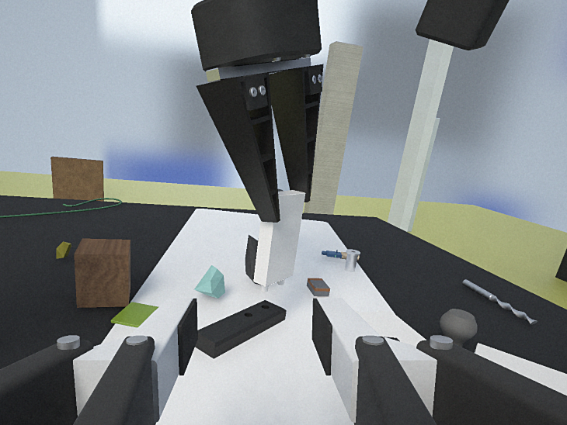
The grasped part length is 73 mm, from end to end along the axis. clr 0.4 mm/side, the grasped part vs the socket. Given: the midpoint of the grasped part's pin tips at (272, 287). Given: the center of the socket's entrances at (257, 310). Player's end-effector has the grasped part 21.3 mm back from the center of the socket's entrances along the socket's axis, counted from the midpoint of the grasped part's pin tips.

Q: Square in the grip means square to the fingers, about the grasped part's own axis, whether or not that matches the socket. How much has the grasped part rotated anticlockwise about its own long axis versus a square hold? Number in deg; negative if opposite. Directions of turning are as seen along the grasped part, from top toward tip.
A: -5
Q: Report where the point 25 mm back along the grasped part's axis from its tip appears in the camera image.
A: (276, 256)
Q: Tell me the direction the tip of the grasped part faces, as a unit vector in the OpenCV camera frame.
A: [-0.11, 0.94, 0.33]
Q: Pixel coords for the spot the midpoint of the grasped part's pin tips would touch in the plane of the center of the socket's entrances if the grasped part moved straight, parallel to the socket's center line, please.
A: (269, 312)
